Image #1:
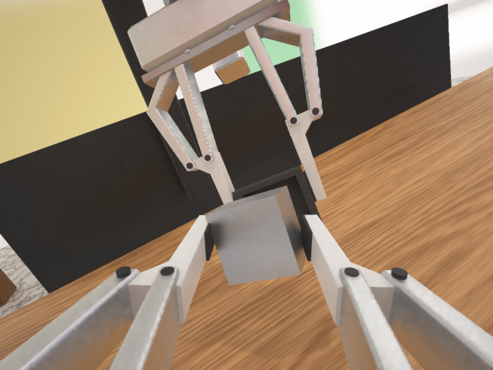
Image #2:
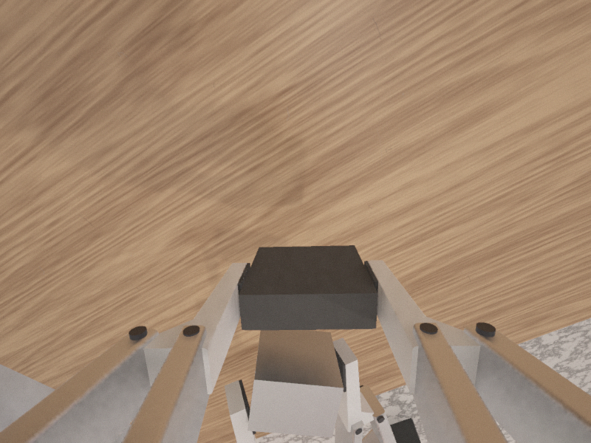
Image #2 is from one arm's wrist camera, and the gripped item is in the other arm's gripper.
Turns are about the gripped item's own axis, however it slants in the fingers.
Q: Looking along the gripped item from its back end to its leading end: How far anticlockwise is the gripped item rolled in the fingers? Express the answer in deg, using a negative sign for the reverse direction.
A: +19
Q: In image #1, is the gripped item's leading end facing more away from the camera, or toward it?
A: Away
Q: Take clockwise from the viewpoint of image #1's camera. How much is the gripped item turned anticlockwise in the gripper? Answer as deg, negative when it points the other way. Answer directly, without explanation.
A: +19
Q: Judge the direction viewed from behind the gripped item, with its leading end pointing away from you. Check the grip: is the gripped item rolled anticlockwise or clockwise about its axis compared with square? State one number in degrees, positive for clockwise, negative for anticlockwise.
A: -19
